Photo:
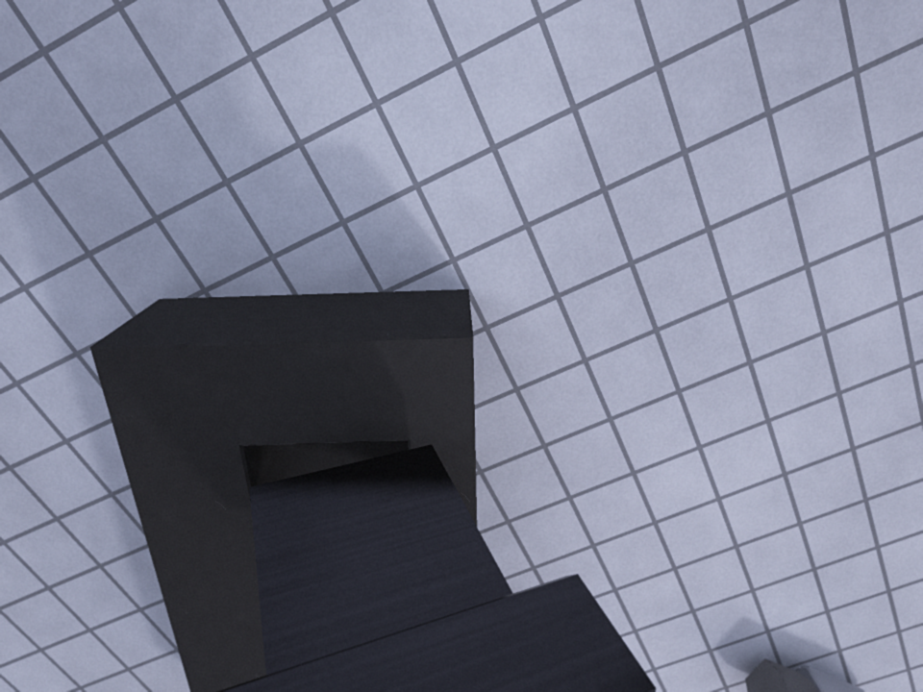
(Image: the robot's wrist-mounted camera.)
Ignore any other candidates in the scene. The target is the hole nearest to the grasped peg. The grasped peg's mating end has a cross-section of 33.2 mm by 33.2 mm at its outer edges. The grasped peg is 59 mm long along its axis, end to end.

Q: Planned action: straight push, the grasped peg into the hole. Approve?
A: No. Tilt the grasped peg's tail end 20.3 deg left, pivoting on its tip. Move the grasped peg 4.8 mm left and 5.1 mm farther from the camera. Then slide it straight in.
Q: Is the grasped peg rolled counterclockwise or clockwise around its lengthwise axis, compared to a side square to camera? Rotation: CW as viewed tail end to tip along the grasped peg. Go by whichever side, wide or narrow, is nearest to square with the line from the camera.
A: clockwise
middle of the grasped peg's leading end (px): (353, 532)
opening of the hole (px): (334, 511)
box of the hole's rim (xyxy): [242, 441, 416, 575]
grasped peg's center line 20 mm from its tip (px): (377, 615)
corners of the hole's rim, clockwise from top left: (242, 447), (407, 441), (416, 570), (267, 575)
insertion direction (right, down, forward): [-0.02, -0.39, 0.92]
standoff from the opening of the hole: 10.7 mm
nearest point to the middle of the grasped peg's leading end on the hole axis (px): (324, 547)
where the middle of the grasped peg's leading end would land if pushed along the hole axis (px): (361, 497)
